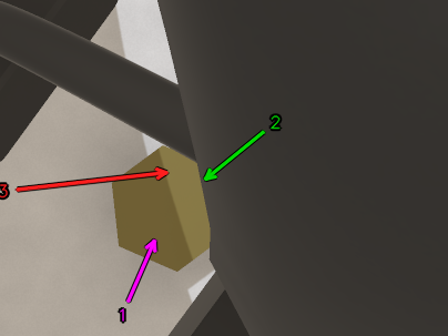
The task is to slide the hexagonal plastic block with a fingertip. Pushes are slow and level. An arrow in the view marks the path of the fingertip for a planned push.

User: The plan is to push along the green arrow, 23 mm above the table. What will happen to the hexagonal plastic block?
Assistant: It slides along with almost no turn.

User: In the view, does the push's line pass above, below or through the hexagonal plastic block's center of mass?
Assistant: Through it
